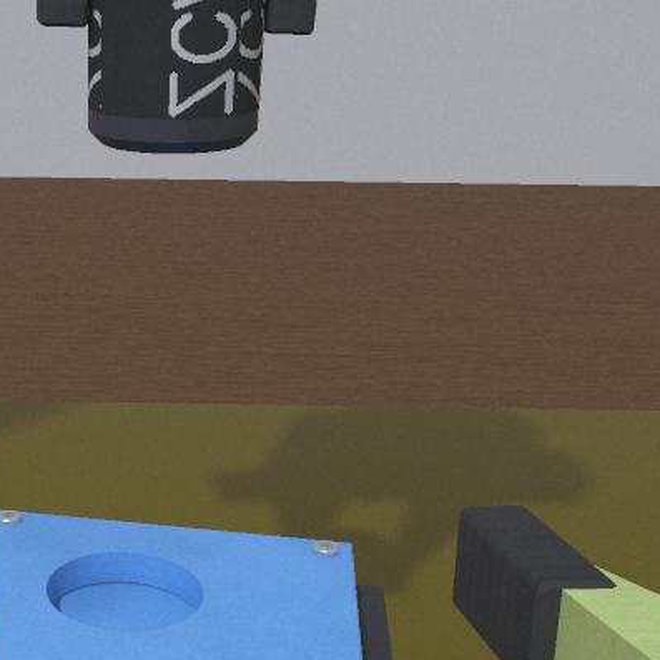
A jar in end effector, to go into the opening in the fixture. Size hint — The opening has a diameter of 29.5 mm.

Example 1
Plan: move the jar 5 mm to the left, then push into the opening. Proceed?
Yes. It's already straight, so go ahead.

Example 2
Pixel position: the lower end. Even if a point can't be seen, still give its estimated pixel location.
[172, 141]

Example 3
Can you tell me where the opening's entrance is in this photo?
[124, 589]

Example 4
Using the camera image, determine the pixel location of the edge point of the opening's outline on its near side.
[122, 631]

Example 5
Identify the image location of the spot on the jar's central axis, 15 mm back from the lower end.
[175, 41]

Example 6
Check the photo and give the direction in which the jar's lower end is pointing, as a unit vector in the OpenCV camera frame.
[0.01, 0.91, 0.42]

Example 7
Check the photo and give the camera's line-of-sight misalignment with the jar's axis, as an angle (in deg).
81°

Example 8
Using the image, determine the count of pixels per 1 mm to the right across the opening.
5.4

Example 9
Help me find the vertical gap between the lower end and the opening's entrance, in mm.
82 mm

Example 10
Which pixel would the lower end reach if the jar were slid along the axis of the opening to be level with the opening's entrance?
[149, 588]

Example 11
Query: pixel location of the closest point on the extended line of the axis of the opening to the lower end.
[143, 141]
